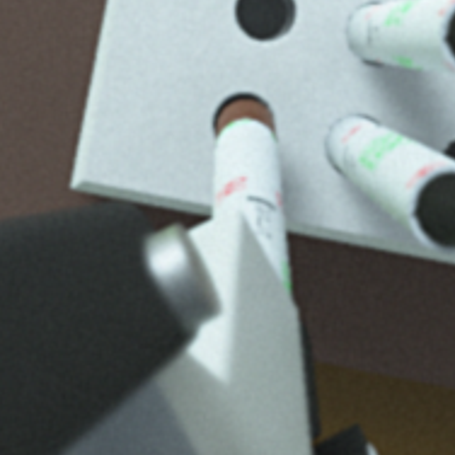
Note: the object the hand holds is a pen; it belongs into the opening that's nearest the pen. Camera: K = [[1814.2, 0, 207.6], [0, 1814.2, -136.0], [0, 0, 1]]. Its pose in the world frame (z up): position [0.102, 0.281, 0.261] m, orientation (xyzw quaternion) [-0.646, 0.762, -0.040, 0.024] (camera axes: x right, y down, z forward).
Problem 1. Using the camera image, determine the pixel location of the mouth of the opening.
(244, 124)

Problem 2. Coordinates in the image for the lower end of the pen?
(246, 126)

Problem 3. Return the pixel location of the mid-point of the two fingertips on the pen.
(242, 425)

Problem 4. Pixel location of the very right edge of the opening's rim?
(275, 124)

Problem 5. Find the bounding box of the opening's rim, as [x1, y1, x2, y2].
[213, 93, 275, 156]

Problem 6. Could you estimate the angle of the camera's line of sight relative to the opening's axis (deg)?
4

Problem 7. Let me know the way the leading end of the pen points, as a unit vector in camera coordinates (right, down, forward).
[0.01, -0.10, 0.99]

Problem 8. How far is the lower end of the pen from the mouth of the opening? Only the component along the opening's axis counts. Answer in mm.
Hard to tell when looking along the axis: probably 0 to 18 mm. A side view would settle it.

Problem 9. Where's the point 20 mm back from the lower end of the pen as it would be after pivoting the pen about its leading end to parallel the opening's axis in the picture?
(252, 136)

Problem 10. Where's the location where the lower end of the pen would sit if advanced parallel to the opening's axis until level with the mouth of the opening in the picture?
(244, 124)

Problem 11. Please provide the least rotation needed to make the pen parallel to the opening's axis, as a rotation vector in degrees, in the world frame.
[3, 11, 0]

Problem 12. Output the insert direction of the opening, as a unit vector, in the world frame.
[0.00, 0.00, -1.00]

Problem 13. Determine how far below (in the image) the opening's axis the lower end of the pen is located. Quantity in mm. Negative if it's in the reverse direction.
0.0

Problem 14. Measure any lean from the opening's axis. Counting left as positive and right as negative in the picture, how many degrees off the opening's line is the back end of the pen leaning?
2°

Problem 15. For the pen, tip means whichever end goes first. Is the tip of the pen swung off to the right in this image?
Yes.

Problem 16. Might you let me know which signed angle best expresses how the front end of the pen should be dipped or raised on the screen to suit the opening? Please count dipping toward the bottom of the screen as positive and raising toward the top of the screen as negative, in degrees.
+11°

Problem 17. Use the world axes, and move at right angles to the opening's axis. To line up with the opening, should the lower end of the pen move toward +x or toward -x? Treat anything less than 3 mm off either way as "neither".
neither
